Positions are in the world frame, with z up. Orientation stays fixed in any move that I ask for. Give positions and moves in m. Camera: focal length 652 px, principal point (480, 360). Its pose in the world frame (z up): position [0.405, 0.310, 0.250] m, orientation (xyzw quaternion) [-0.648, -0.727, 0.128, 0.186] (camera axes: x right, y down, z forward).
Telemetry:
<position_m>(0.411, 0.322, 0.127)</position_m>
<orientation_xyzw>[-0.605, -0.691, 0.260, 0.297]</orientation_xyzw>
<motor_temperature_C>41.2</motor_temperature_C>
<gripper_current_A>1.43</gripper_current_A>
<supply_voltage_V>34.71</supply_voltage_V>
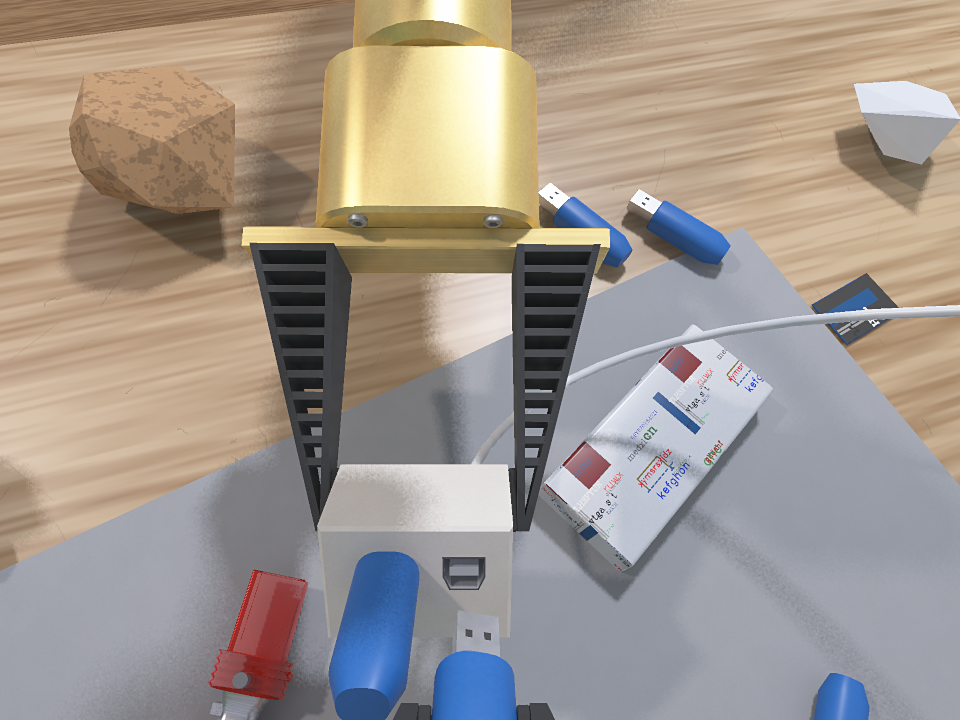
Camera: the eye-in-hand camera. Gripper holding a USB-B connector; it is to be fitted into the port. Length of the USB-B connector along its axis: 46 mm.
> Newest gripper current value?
1.43 A

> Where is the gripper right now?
(0.411, 0.322, 0.127)

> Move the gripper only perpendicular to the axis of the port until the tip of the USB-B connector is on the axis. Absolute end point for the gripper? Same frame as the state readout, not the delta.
(0.412, 0.320, 0.126)
